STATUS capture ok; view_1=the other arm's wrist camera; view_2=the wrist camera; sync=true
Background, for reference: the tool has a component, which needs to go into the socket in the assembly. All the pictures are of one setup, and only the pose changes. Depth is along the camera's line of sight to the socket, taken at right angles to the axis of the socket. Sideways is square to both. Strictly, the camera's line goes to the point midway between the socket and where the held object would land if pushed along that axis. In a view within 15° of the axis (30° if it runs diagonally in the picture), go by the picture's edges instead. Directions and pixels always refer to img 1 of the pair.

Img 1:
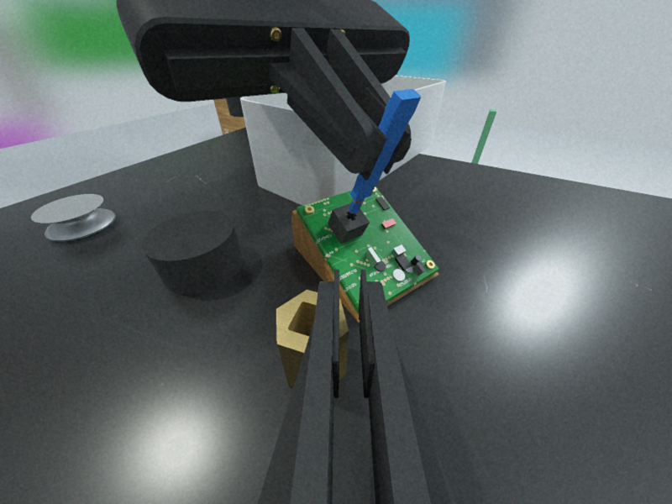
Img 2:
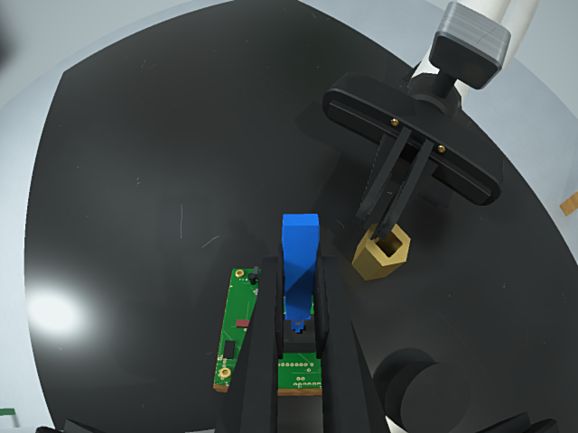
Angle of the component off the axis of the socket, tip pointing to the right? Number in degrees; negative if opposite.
0
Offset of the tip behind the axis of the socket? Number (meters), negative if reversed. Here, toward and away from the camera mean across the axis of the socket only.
0.0016
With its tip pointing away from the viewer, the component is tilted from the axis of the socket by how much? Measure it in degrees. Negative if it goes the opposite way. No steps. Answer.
0
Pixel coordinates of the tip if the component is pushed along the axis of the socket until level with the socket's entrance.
[351, 213]
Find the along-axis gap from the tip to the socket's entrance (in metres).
0.0031 m

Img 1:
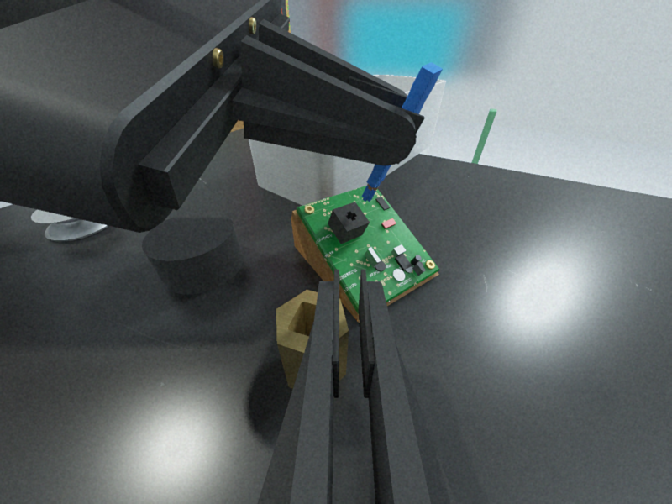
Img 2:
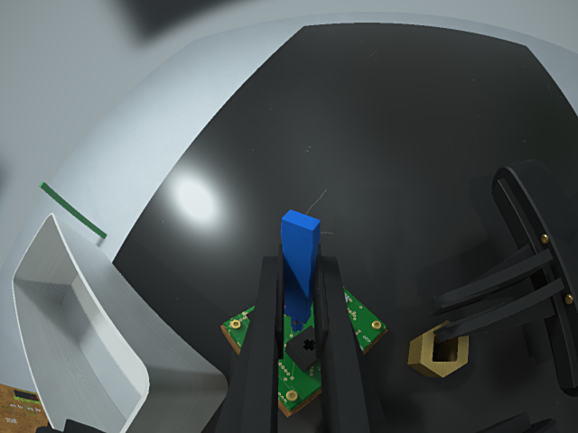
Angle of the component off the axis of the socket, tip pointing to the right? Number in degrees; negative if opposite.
0
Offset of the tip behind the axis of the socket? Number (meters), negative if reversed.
0.0079
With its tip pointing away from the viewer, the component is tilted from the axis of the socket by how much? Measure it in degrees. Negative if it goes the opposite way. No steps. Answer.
-5
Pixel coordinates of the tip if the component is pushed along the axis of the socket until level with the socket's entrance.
[361, 208]
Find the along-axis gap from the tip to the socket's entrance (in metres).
0.0092 m

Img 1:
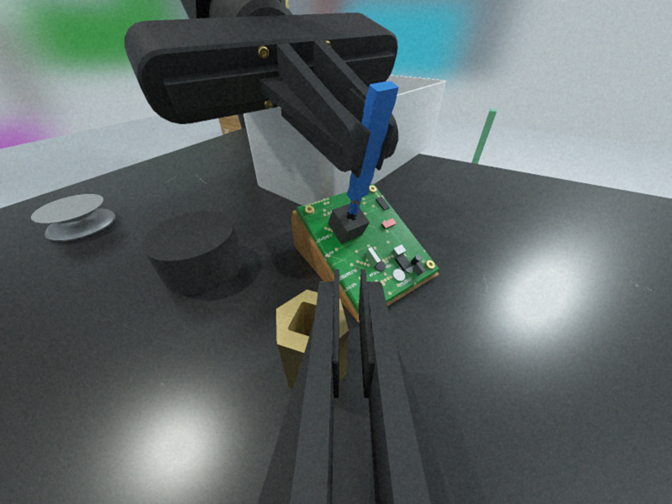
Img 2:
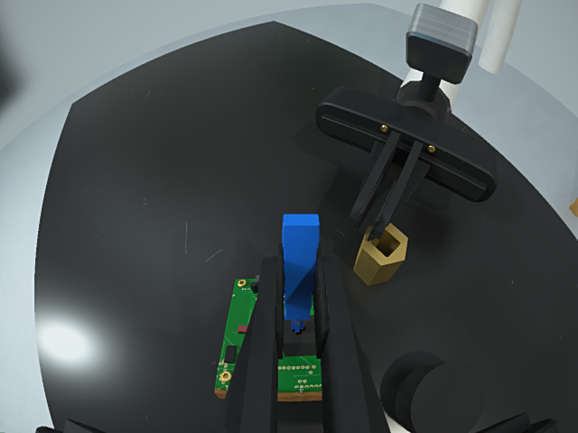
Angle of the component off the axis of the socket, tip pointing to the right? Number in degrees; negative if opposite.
8
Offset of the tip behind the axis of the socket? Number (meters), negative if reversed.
0.0012
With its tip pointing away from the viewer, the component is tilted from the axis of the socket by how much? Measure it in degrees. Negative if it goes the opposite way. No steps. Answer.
-1
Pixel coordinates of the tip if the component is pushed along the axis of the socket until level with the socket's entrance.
[351, 214]
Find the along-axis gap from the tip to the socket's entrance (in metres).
0.0027 m

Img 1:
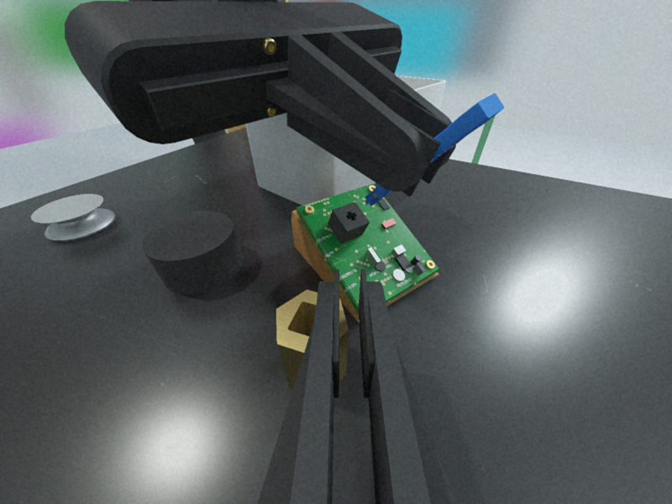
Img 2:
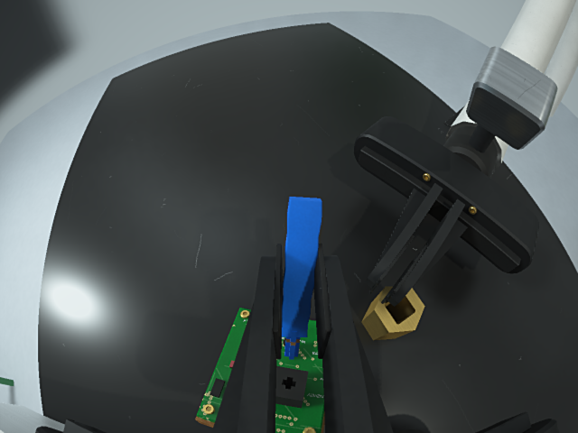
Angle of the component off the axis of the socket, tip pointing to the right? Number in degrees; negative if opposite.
-15
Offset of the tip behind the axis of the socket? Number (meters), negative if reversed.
-0.0030
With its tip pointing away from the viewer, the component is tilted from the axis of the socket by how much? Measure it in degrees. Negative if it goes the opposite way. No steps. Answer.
10
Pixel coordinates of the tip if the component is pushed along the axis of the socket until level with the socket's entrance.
[357, 223]
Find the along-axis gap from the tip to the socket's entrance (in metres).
0.0194 m

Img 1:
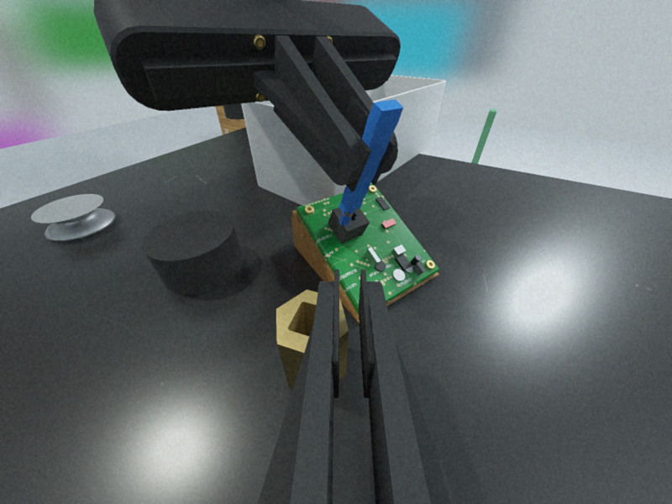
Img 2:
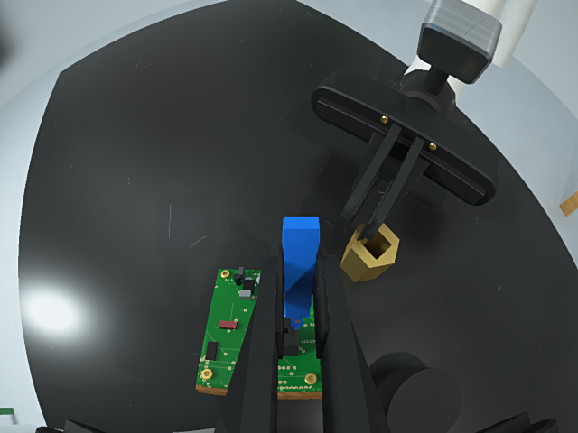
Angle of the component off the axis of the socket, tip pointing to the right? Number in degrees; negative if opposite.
2
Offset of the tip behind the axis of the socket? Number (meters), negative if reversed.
-0.0072
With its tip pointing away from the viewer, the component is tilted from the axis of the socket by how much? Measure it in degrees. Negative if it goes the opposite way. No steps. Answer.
-1
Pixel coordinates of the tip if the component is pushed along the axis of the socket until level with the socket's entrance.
[343, 223]
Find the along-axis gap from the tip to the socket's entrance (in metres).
0.0011 m
